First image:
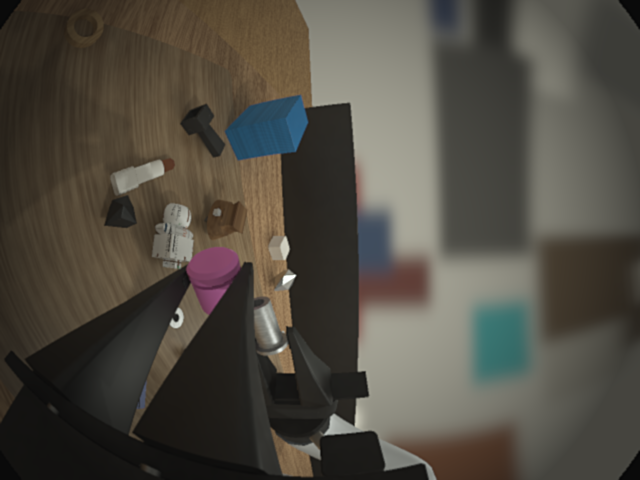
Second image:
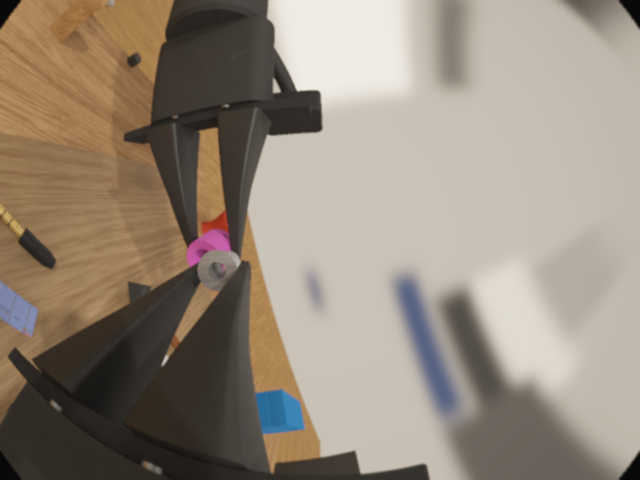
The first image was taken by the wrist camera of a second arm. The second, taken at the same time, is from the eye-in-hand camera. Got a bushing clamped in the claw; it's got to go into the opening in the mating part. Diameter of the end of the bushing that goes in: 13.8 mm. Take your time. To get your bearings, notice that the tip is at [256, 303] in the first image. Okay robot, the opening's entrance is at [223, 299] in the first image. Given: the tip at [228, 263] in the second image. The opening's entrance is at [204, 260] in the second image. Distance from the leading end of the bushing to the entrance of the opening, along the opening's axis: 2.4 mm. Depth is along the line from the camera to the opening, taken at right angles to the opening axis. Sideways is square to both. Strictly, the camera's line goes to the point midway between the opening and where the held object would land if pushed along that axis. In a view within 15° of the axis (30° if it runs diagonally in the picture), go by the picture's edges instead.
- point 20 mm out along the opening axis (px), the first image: [233, 325]
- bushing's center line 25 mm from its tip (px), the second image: [217, 270]
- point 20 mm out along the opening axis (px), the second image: [187, 275]
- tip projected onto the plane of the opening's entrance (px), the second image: [229, 261]
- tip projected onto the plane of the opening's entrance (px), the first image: [255, 299]

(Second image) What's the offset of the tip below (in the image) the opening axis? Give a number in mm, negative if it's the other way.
+11.1

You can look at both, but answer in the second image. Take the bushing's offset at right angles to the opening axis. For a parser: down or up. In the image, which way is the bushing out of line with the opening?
down

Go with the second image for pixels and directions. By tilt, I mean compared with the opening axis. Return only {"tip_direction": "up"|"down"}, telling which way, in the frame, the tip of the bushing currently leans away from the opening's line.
{"tip_direction": "down"}

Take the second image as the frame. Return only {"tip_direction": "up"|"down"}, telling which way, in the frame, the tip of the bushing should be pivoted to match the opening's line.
{"tip_direction": "up"}

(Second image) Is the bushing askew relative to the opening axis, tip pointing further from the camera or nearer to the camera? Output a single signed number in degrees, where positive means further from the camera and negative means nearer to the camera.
+19

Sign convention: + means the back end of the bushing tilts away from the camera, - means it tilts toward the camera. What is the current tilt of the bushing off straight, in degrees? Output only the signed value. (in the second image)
-19

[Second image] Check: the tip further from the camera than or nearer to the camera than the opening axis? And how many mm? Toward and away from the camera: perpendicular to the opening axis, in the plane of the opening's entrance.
nearer, 12.2 mm

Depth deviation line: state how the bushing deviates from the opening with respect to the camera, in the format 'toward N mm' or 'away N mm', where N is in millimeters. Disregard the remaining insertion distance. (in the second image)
toward 12.2 mm
